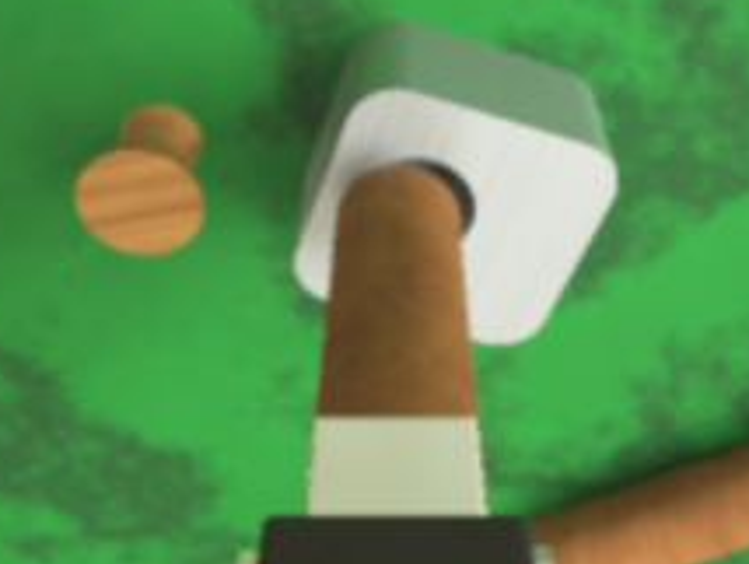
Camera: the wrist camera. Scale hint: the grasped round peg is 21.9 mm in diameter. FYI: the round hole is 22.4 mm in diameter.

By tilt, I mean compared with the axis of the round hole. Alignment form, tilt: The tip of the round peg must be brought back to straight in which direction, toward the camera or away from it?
The tip must be brought back 5.5° toward the camera.

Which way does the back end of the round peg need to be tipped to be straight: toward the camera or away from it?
The back end needs to be tipped away from the camera.

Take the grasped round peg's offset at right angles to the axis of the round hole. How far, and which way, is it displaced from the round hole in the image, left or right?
2.9 mm left

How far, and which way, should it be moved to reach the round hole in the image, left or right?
2.9 mm right
